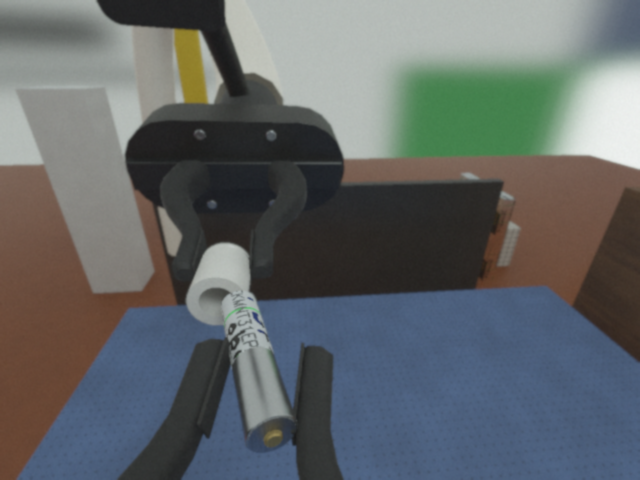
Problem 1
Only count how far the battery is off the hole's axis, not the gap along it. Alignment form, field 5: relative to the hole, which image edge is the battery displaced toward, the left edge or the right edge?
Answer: Right edge

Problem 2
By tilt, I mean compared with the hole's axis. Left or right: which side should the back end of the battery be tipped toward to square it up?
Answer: Left

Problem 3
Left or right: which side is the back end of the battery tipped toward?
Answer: Right

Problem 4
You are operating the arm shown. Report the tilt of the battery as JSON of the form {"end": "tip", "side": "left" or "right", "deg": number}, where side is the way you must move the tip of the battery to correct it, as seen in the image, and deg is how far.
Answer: {"end": "tip", "side": "right", "deg": 13}
